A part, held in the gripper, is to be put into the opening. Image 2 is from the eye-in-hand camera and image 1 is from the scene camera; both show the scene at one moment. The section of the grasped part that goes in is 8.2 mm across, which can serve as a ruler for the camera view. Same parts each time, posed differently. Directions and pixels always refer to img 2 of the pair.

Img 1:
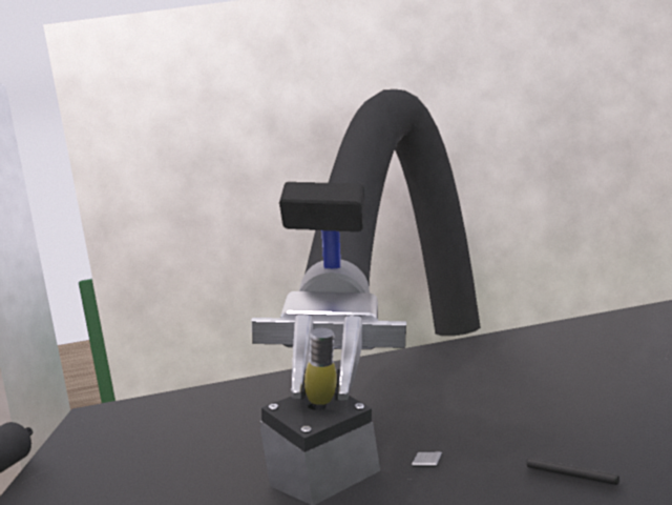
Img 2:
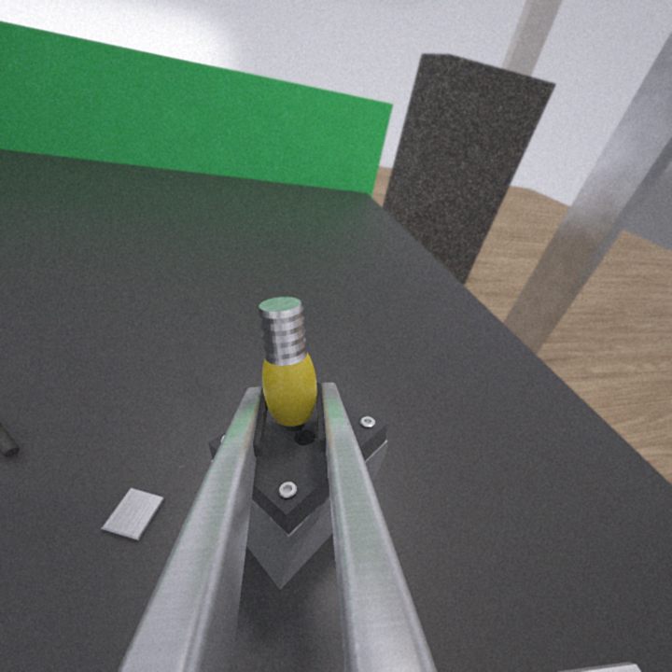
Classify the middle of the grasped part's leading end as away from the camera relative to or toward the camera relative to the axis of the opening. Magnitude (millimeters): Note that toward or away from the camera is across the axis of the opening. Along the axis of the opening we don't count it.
Away, 4.6 mm

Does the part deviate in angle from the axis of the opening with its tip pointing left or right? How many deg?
Right, 2 degrees

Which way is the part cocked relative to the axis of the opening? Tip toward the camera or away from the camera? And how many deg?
Toward, 2 degrees

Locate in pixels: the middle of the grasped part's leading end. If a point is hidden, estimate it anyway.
(294, 425)

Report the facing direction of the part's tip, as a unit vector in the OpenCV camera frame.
[0.04, 0.90, 0.44]

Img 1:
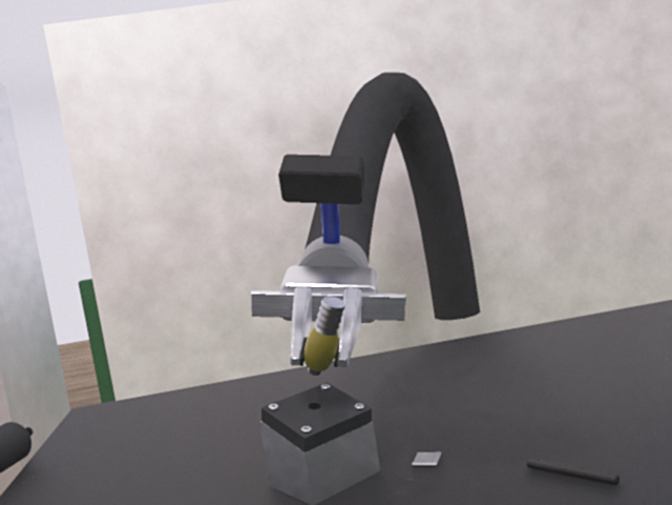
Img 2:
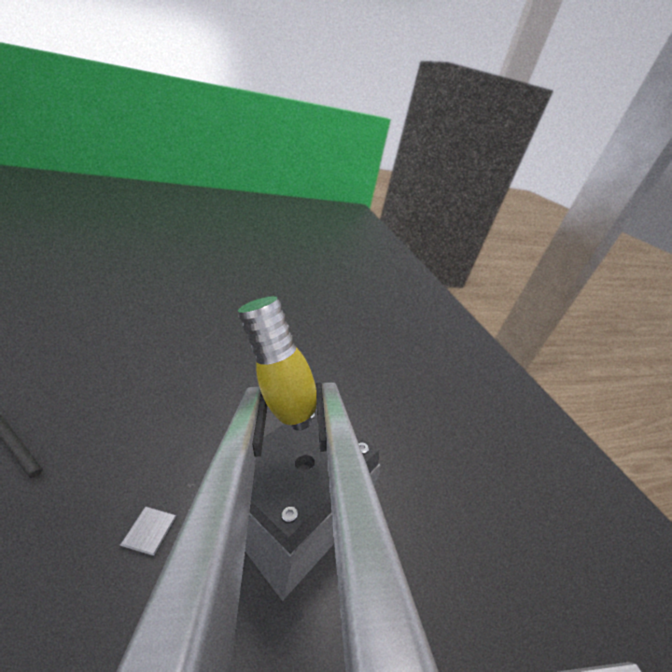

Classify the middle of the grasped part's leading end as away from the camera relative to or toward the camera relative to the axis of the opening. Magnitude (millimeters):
Toward, 1.8 mm

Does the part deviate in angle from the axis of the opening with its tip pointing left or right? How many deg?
Right, 14 degrees

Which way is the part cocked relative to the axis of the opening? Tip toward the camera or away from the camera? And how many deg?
Toward, 6 degrees

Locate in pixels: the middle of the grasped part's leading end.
(302, 424)

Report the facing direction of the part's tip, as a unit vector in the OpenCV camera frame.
[0.26, 0.89, 0.38]
